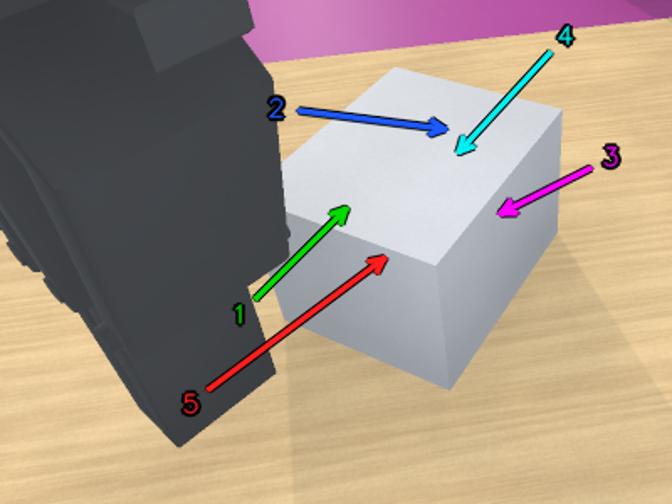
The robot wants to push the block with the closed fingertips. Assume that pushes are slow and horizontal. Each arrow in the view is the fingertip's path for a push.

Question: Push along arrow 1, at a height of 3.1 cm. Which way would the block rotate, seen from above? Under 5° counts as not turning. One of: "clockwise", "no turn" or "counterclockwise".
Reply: clockwise
